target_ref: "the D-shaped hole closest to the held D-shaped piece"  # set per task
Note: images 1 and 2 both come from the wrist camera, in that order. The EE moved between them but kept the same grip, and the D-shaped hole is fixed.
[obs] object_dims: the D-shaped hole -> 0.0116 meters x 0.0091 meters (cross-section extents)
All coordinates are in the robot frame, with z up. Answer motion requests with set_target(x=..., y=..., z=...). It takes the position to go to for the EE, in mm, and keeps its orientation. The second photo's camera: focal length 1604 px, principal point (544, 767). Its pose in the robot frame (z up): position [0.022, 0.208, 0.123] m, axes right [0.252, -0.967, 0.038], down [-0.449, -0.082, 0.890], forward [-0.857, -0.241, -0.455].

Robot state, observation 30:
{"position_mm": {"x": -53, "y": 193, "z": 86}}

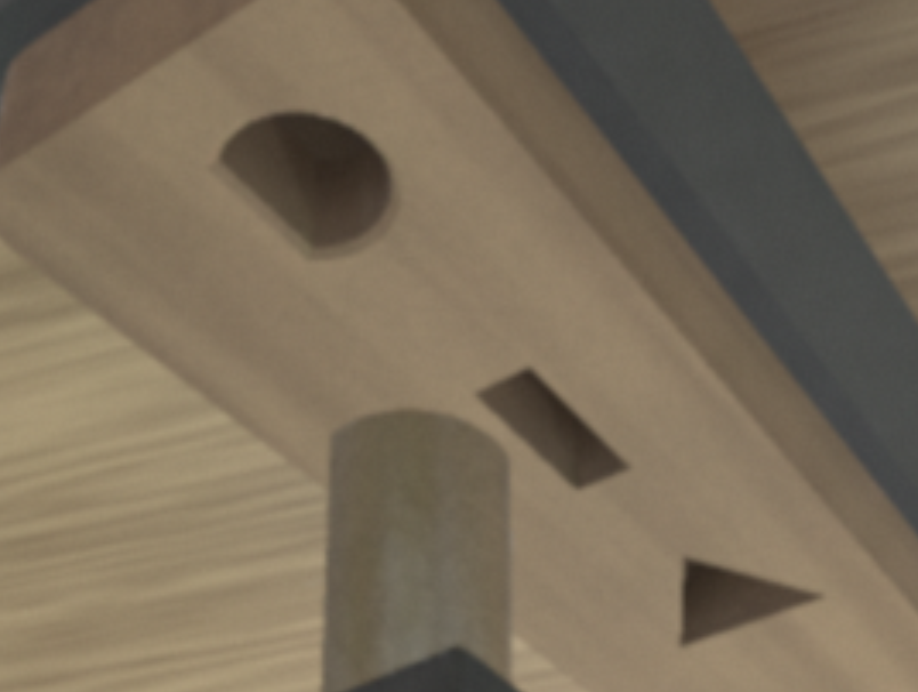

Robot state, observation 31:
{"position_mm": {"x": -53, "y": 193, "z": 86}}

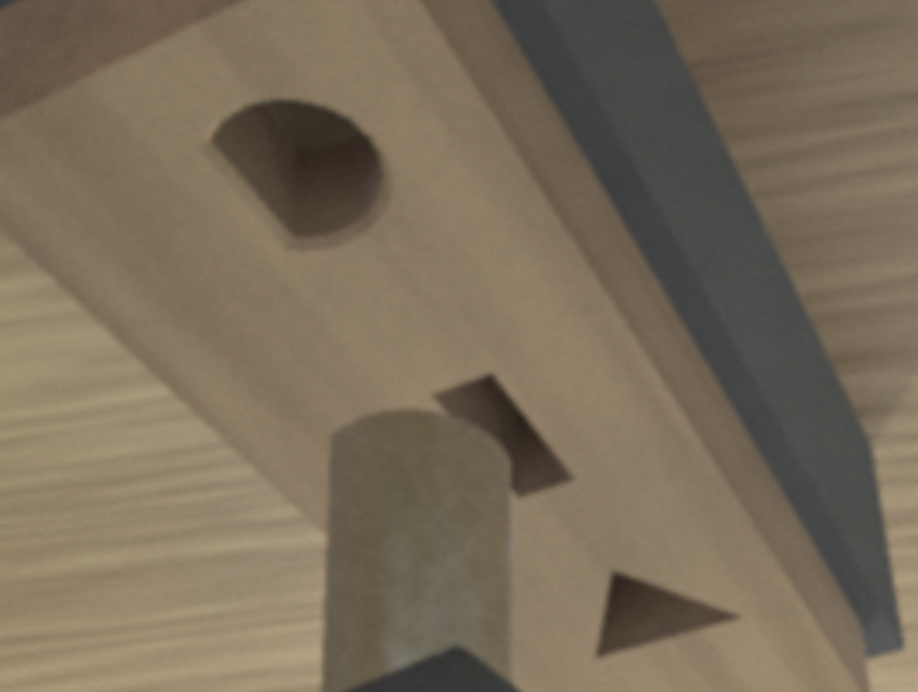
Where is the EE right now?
{"x": -53, "y": 193, "z": 86}
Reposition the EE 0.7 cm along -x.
set_target(x=-60, y=193, z=86)
